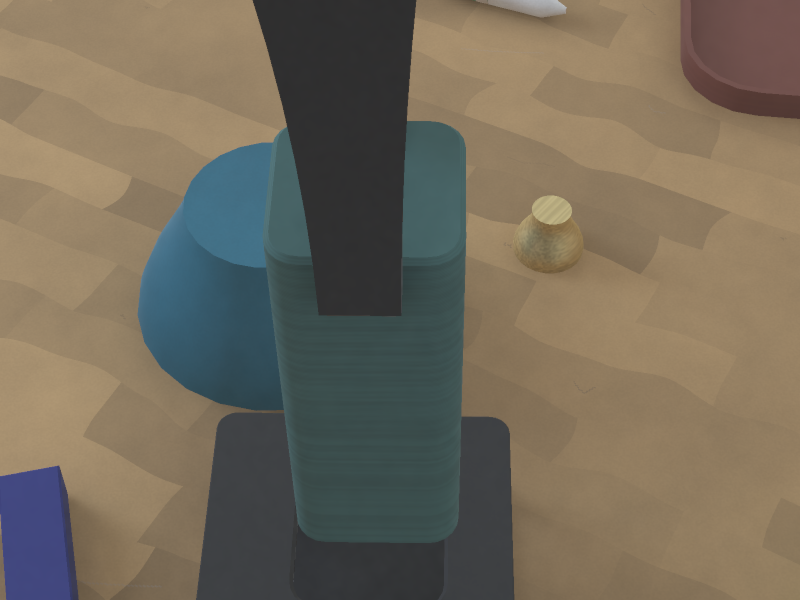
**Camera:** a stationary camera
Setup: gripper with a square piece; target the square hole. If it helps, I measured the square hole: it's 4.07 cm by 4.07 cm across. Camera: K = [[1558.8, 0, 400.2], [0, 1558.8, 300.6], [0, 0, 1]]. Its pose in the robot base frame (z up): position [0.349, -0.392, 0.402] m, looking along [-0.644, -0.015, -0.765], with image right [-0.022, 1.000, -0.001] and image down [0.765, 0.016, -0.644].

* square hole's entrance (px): [370, 540]
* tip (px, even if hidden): [379, 476]
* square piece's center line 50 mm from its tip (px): [374, 356]
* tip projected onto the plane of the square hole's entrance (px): [380, 552]
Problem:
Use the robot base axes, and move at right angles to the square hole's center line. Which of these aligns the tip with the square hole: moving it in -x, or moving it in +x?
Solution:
-x
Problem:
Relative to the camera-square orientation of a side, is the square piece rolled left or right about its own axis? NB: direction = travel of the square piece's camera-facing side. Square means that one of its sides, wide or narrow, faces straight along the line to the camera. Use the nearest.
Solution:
left
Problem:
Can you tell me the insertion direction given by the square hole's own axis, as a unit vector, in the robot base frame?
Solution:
[0.00, 0.00, -1.00]
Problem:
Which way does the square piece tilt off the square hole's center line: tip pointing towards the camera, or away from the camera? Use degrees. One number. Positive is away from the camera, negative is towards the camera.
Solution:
+1
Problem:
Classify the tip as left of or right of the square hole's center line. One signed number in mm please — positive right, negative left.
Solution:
+3
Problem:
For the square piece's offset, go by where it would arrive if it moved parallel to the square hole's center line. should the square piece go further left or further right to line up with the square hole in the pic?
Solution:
further left
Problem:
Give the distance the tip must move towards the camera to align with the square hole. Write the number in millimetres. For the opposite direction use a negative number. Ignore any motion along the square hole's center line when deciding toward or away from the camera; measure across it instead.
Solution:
-4
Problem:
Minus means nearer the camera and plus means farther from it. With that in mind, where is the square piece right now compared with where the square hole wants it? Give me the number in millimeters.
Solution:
-4 mm
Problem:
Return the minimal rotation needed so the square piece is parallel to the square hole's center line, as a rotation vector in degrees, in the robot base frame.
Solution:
[-1, -1, 0]
